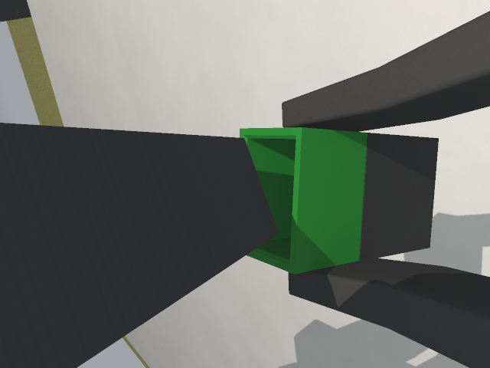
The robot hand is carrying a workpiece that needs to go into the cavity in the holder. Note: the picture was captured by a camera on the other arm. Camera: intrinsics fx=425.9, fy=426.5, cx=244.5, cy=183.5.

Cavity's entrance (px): [264, 195]
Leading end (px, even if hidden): [236, 194]
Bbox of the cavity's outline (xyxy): [240, 138, 293, 260]
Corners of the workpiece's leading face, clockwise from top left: [199, 160], [243, 141], [276, 230], [229, 246]
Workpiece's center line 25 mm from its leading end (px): [179, 210]
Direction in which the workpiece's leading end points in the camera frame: [0.35, -0.08, 0.93]
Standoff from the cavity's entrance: 7.9 mm
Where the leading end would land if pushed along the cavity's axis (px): [265, 193]
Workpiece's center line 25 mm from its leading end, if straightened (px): [125, 199]
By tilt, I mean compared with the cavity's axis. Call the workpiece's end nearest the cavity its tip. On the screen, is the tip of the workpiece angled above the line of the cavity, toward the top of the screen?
Yes
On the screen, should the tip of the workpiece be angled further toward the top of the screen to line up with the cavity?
No
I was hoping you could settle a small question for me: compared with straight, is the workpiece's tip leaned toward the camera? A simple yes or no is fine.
No
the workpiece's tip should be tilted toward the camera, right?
yes
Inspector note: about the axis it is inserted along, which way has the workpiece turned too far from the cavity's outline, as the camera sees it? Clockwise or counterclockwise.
counterclockwise
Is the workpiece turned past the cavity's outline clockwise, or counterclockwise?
counterclockwise
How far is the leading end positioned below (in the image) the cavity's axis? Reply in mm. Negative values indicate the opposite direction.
-0.5
